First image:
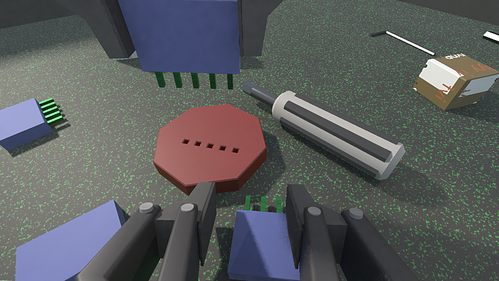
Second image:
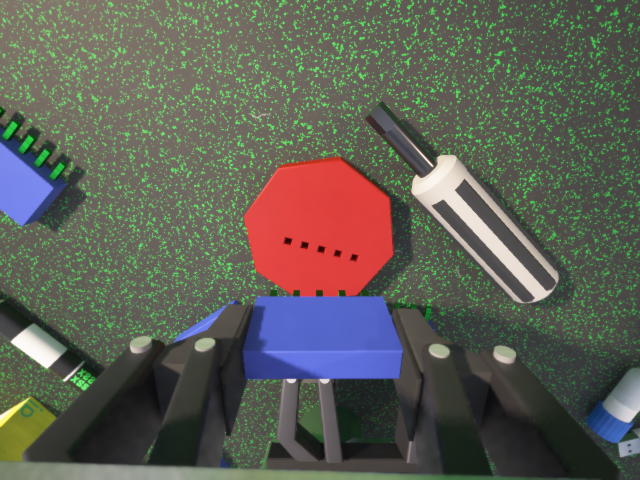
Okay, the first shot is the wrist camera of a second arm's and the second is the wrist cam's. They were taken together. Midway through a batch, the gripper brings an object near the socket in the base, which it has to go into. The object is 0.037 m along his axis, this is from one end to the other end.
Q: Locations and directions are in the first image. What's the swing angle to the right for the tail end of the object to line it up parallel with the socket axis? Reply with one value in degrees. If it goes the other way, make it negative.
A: -3

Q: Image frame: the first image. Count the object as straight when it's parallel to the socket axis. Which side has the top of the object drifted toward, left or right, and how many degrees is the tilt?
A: Right, 3°

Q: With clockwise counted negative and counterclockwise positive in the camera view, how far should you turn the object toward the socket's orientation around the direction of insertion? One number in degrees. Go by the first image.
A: -14°
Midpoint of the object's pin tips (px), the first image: (196, 86)
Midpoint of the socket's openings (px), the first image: (210, 145)
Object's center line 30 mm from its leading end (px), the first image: (184, 18)
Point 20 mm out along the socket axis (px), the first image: (204, 120)
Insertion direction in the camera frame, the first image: [0.03, 0.69, 0.72]
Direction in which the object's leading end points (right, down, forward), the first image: [-0.02, 0.68, 0.73]
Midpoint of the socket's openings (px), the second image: (321, 250)
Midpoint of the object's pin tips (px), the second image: (319, 293)
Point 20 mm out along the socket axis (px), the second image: (320, 268)
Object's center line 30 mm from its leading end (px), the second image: (322, 347)
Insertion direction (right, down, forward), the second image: [0.03, -0.35, 0.94]
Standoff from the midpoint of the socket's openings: 40.8 mm
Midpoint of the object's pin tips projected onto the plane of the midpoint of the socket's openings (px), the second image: (321, 249)
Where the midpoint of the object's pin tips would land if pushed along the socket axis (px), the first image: (210, 145)
